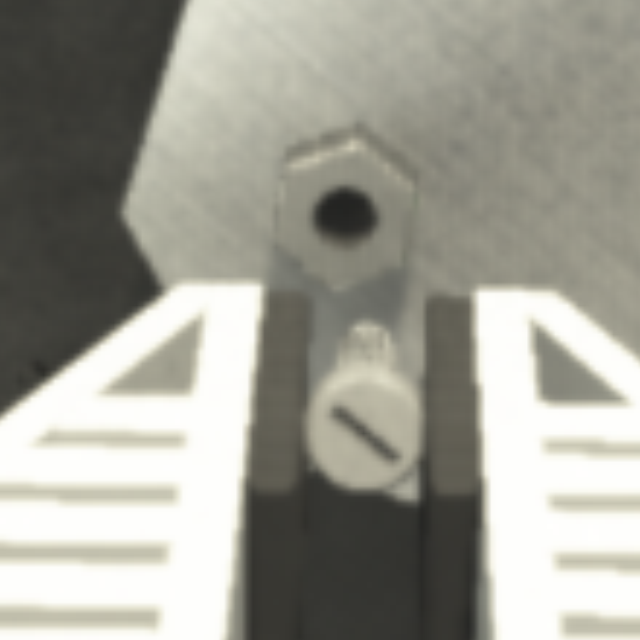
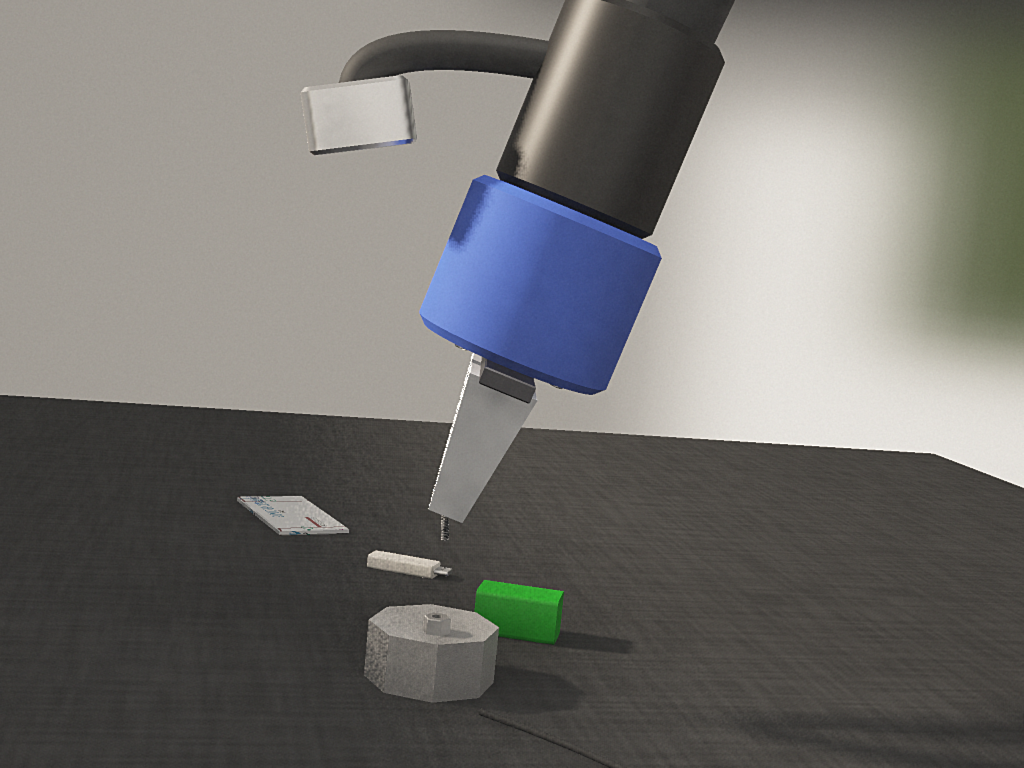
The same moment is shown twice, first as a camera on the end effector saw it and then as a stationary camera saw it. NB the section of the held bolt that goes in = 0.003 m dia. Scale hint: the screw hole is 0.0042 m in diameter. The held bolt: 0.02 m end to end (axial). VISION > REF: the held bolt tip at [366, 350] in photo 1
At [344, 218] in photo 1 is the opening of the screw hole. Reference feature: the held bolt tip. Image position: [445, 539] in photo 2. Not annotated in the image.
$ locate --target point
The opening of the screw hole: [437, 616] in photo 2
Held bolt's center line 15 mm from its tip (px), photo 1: [365, 412]
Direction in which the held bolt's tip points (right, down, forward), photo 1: [-0.04, -0.13, 0.99]
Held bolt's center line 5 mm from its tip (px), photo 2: [445, 526]
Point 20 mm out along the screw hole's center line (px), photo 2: [442, 563]
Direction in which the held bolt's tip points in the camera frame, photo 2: [-0.01, 0.99, 0.13]
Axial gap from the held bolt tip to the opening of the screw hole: 28.7 mm
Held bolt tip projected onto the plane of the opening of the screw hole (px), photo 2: [438, 615]
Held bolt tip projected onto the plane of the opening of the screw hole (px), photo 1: [369, 221]
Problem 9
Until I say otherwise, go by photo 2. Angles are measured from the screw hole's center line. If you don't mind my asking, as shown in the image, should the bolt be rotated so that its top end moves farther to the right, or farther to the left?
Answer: Its top end should move 5.3° farther to the right.
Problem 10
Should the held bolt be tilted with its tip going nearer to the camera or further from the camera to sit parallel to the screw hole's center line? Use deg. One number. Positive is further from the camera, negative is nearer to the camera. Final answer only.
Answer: 0.0
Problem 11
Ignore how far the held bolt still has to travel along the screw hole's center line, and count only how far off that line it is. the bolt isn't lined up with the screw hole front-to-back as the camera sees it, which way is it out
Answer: back, away from the camera
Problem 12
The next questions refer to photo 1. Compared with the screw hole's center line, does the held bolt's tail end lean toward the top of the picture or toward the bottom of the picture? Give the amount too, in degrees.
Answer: Up, 5.3°
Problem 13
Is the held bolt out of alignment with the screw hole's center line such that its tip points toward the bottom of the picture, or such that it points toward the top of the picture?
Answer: Down
